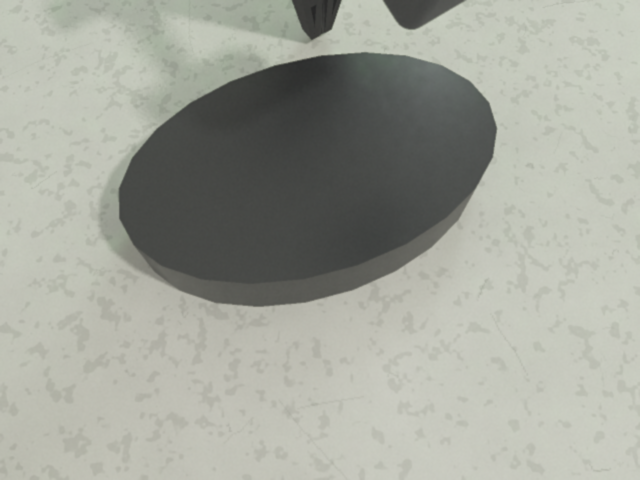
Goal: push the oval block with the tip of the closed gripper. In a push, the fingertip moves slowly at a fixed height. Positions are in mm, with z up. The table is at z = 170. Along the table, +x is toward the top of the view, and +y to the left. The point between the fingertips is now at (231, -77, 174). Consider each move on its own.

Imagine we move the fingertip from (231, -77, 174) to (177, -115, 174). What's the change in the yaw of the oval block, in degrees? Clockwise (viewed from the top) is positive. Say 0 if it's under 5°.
25

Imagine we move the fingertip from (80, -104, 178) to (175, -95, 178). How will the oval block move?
It slides, and turns counterclockwise by about 40° (seen from above).

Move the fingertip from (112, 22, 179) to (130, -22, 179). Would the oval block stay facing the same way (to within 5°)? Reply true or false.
true

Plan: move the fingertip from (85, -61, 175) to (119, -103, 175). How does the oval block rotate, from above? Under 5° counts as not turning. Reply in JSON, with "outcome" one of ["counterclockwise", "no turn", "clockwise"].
{"outcome": "counterclockwise"}

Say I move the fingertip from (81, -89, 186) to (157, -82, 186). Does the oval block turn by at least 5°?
Yes.

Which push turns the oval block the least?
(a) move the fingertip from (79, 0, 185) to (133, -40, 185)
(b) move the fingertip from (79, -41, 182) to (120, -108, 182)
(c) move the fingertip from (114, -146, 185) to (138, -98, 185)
(c)

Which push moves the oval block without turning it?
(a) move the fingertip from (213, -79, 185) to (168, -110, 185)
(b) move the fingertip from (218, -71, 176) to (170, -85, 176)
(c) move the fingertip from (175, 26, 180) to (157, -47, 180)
(c)

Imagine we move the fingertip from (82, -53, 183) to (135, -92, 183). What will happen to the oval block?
It slides, and turns counterclockwise by about 25° (seen from above).

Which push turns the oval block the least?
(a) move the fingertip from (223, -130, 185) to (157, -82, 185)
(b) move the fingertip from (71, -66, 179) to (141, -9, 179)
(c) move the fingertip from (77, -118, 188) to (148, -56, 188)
(a)
